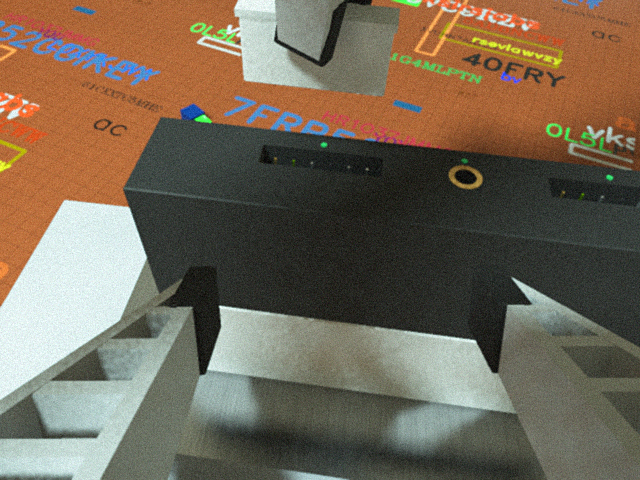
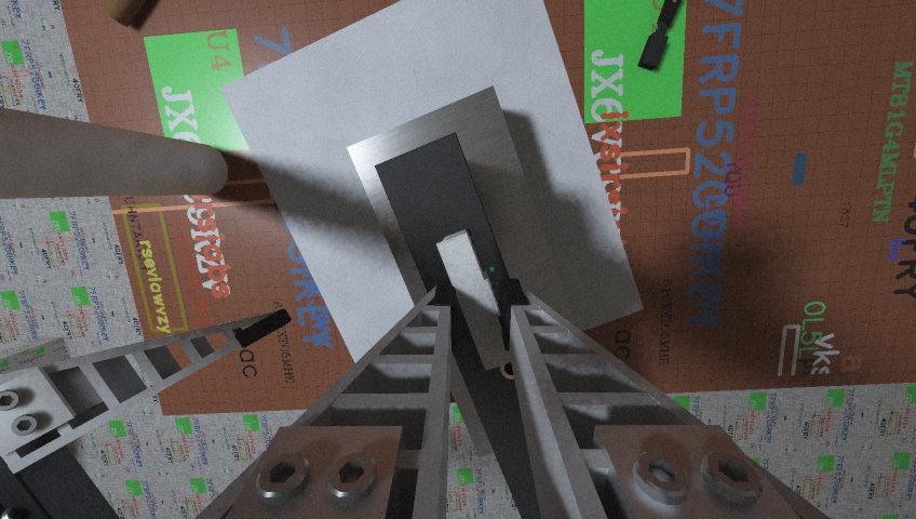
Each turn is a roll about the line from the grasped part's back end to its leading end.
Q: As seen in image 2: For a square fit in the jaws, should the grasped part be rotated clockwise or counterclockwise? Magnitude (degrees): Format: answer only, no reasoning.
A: 20 degrees clockwise
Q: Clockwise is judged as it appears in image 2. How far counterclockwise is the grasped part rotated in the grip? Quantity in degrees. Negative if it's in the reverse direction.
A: 20
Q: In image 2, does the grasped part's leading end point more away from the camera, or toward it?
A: Away
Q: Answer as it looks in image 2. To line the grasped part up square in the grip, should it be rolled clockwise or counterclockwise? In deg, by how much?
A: 20 degrees clockwise
